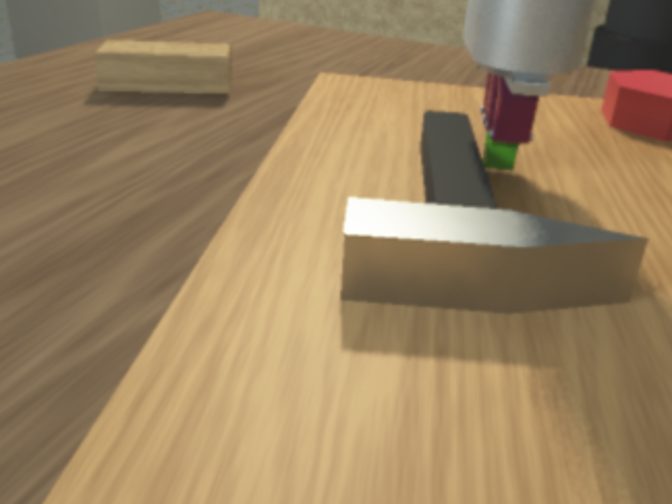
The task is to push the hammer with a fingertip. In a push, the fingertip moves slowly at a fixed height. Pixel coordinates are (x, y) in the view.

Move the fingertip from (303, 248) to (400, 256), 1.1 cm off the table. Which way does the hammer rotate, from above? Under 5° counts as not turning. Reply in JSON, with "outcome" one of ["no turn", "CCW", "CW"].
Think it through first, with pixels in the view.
In the view, it goes mostly right.
The center of mass is at (461, 249). Projected to the push's height, it's at (459, 256).
The push's line passes through the center of mass.
Pushing right, through the center of mass, slides it with almost no turn.
Answer: {"outcome": "no turn"}
